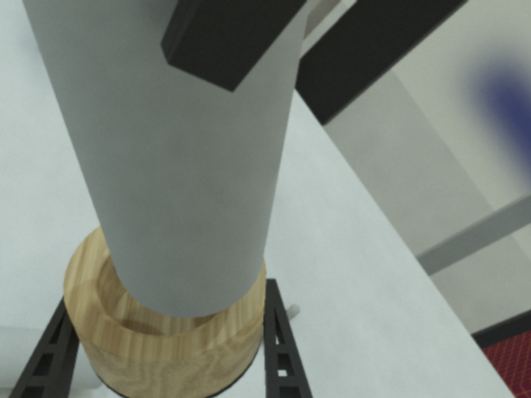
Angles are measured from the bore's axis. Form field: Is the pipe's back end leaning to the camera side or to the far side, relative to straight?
The back end leans 11.8° to the camera side.
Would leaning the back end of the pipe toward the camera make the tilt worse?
Yes
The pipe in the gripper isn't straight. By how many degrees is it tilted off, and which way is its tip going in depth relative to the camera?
11.8°, tip away from the camera
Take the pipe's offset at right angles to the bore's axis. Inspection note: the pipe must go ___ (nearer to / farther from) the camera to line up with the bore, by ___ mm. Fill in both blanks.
Farther from, 6.0 mm
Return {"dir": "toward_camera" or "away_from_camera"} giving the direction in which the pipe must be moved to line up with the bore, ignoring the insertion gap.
{"dir": "away_from_camera"}
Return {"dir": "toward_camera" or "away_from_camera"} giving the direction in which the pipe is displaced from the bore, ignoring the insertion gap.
{"dir": "toward_camera"}
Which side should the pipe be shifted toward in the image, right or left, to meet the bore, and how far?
Left, 6.0 mm
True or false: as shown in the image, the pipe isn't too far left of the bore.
True
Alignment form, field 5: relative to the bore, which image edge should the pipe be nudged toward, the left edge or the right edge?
Left edge
